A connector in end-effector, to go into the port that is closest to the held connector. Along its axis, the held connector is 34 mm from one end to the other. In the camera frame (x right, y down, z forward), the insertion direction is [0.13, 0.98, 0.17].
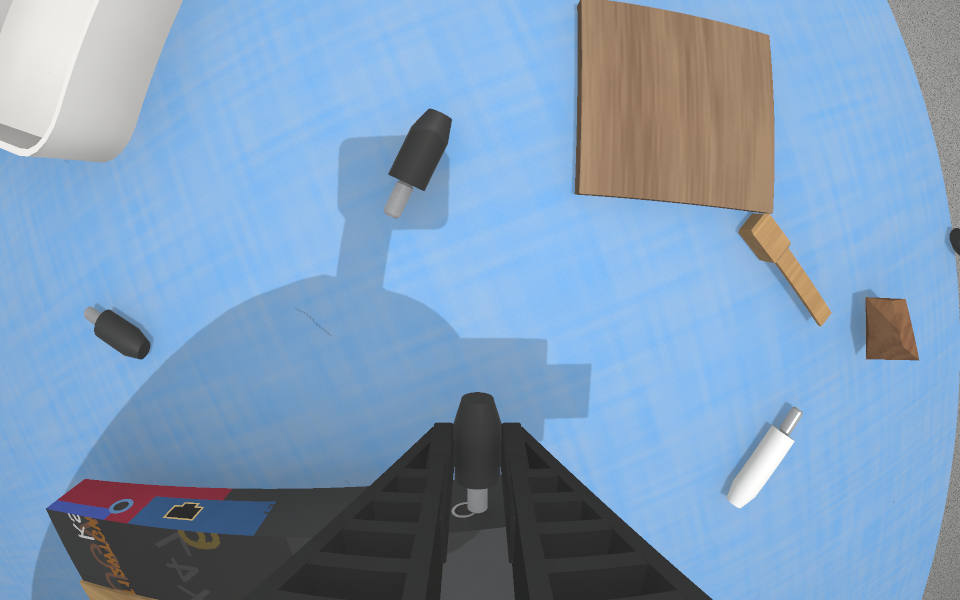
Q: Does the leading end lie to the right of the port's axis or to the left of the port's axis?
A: Right
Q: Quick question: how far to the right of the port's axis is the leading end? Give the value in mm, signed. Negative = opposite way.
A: 3.5
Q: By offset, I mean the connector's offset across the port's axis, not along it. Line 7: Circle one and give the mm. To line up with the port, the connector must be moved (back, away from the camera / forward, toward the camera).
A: Back, away from the camera, 1.4 mm
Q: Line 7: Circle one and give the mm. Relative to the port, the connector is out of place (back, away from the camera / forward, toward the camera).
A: Forward, toward the camera, 1.4 mm
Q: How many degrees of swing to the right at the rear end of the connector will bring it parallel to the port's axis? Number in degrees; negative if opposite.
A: -7
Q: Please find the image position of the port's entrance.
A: (464, 509)
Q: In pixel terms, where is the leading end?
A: (477, 509)
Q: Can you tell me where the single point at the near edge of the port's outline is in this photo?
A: (465, 515)
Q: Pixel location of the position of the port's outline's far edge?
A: (464, 504)
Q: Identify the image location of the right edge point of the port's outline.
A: (475, 508)
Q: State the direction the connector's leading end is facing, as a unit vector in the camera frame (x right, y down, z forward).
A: [0.00, 0.98, 0.20]
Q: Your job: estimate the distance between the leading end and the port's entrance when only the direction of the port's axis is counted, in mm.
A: 0.4
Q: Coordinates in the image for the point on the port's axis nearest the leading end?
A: (464, 508)
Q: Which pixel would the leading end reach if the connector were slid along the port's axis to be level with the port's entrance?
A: (477, 510)
